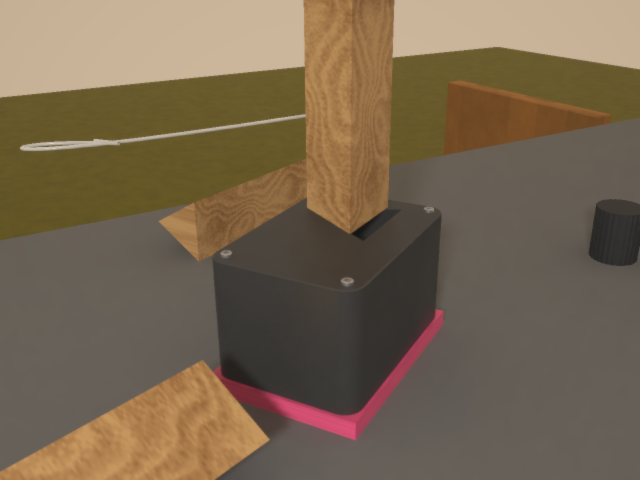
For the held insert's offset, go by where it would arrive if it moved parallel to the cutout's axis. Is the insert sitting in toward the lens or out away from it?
out

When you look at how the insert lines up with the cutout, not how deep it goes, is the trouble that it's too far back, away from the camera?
Yes

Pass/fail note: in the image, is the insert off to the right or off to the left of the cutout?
Off to the left

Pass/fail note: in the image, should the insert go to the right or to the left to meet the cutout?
To the right
